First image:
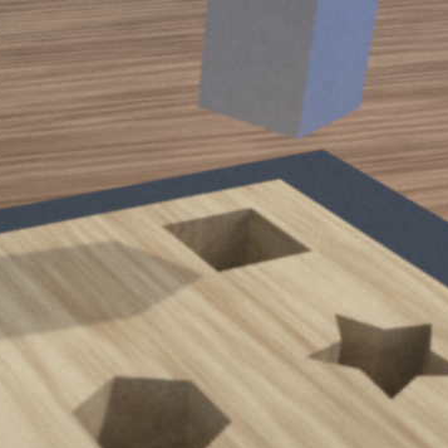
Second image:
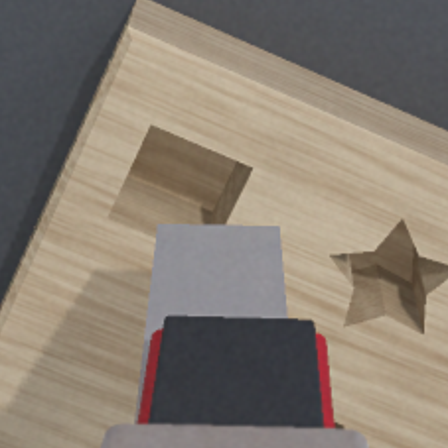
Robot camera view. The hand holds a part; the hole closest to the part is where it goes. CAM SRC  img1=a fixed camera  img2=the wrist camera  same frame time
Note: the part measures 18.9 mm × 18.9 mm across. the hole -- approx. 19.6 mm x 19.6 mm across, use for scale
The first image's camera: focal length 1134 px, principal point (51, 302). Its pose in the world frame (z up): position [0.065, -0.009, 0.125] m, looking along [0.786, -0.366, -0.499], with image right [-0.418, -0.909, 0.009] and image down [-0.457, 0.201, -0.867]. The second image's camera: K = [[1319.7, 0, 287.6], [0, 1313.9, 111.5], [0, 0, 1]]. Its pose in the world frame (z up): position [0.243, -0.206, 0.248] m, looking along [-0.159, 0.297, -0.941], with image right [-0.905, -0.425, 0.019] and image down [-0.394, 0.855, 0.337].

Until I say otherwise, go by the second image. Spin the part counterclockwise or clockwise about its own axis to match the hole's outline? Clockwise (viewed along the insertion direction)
clockwise
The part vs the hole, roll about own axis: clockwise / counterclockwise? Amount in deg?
counterclockwise, 23 degrees
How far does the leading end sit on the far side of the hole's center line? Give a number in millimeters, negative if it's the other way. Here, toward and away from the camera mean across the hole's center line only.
2
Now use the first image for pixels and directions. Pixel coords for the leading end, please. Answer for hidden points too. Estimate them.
(279, 107)
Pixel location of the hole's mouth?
(235, 238)
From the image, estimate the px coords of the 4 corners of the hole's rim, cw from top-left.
(161, 225), (251, 207), (313, 251), (218, 272)
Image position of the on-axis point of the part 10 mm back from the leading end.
(287, 47)
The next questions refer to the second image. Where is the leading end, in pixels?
(217, 279)
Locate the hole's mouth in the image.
(180, 193)
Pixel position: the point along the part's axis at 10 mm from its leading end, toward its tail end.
(216, 310)
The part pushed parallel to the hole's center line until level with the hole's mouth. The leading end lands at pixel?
(222, 209)
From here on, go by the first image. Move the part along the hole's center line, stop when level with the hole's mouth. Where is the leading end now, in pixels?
(262, 256)
